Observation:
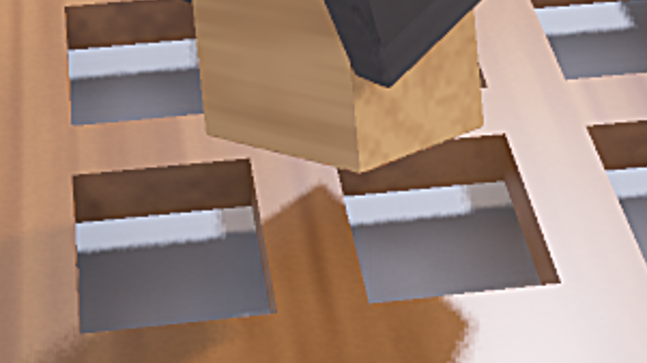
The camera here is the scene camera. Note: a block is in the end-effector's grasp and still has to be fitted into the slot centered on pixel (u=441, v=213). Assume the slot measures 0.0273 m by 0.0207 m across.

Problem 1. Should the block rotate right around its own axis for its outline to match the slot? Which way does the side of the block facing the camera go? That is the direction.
No
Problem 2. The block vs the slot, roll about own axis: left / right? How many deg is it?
35.5° right
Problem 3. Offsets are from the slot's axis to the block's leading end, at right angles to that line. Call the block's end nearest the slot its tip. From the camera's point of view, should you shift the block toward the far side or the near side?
The far side
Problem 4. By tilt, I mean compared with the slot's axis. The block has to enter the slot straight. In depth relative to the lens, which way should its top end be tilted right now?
Toward the lens
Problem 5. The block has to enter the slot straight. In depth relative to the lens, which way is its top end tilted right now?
Away from the lens
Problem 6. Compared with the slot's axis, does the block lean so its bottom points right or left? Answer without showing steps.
Right
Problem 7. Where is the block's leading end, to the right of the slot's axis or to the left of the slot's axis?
Left
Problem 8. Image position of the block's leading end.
(343, 131)
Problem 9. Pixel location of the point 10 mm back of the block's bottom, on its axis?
(334, 41)
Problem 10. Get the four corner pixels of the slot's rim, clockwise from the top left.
(332, 150), (505, 133), (561, 283), (369, 303)
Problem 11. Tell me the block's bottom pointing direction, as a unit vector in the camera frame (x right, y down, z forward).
[0.09, 0.99, 0.10]
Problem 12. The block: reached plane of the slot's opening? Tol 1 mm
No
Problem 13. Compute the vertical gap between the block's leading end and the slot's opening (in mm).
12.0
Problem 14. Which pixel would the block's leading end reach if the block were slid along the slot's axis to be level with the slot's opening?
(344, 221)
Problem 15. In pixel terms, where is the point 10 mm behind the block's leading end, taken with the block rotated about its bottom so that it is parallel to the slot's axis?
(341, 53)
